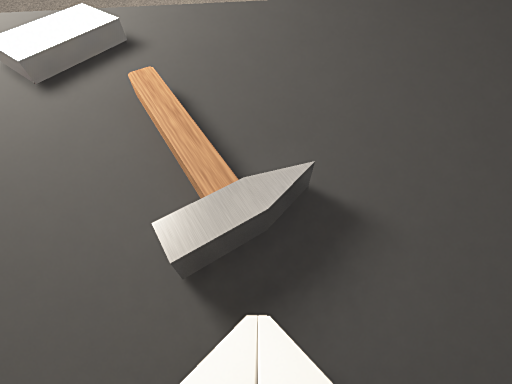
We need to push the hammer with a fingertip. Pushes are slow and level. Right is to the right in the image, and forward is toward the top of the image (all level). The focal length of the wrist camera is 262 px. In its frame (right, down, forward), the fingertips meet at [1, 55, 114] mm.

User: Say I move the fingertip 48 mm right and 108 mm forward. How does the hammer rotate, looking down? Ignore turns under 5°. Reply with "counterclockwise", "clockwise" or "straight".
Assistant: straight

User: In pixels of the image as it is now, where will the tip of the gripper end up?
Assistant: [328, 142]

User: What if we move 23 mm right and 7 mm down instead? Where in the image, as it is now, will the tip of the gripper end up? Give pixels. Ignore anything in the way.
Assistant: [307, 322]

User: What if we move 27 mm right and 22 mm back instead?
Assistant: [327, 382]
